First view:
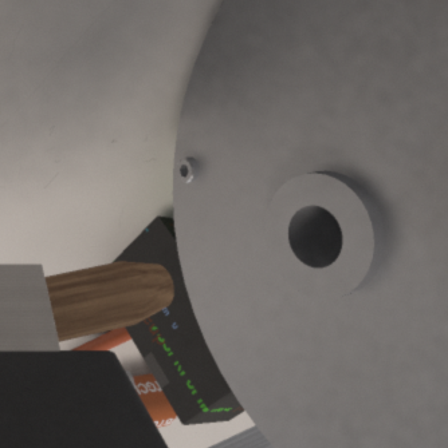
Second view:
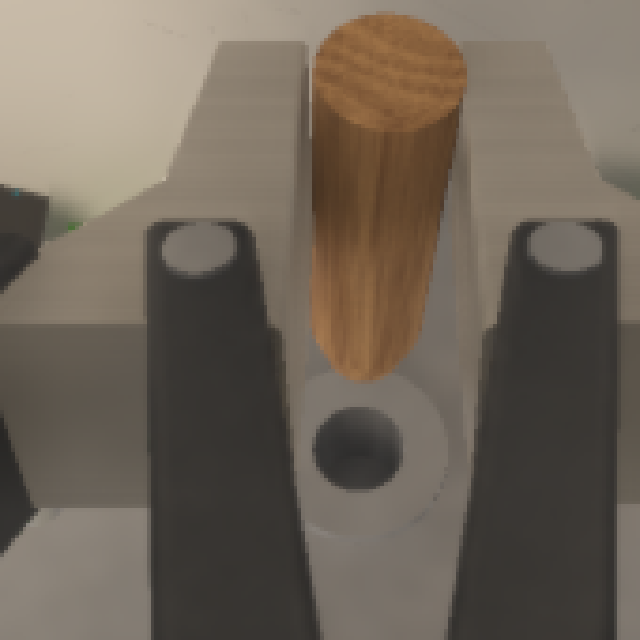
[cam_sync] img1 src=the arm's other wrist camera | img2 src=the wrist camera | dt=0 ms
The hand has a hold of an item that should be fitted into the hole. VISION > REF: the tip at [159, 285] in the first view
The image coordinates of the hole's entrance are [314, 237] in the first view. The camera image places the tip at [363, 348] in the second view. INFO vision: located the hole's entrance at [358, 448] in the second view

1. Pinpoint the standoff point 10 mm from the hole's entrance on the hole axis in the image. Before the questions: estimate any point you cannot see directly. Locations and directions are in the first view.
[269, 247]
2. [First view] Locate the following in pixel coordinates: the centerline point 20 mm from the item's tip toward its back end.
[59, 307]
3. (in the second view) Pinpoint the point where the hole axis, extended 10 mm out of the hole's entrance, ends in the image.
[359, 418]
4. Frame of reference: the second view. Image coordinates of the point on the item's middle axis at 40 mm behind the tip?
[385, 126]
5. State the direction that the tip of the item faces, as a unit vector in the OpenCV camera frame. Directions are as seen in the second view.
[-0.06, 0.54, 0.84]
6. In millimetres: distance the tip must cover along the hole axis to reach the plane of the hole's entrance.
36 mm
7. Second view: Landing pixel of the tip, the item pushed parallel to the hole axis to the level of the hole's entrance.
[360, 467]
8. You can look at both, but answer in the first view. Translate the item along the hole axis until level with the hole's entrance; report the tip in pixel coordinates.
[324, 246]
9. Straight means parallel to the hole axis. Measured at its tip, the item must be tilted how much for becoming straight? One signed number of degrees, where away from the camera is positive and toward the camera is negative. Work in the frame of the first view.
-2°
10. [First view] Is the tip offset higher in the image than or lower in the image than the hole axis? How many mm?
lower, 2 mm
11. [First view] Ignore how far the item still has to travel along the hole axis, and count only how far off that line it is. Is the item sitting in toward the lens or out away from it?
in
